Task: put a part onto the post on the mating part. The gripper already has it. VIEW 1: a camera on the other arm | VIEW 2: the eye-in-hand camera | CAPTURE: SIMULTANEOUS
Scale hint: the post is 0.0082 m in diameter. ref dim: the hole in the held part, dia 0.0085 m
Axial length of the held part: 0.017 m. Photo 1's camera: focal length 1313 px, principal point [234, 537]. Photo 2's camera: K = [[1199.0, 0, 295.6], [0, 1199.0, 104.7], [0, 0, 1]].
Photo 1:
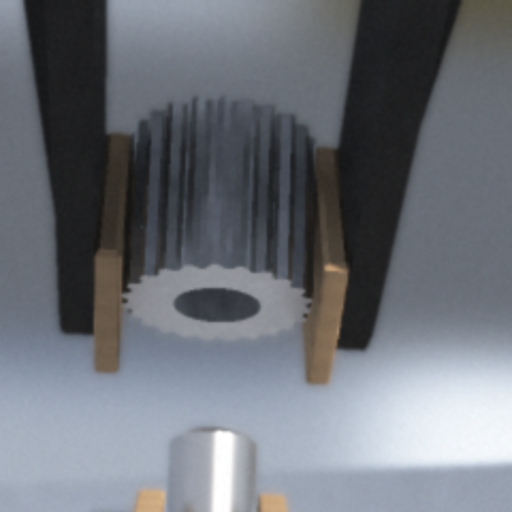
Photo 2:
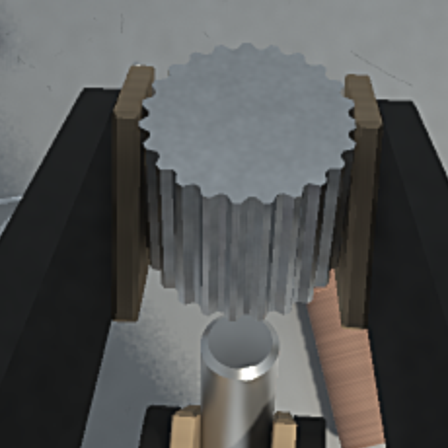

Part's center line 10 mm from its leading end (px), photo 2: [247, 171]
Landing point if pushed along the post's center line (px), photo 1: [211, 445]
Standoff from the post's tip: 14.1 mm
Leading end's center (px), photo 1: [217, 305]
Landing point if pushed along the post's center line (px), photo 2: [240, 320]
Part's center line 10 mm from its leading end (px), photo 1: [220, 211]
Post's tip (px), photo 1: [213, 437]
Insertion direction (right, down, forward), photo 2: [-0.06, 0.69, 0.72]
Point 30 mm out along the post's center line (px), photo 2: [248, 148]
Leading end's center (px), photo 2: [244, 238]
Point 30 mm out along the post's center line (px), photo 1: [224, 144]
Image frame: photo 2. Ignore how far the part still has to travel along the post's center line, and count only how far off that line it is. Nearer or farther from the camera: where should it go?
nearer
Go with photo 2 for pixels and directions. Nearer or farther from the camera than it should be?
farther
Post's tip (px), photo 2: [240, 340]
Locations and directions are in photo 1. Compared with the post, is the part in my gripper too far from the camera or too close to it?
It's too far from the camera.
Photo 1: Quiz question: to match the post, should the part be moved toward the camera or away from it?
Toward it
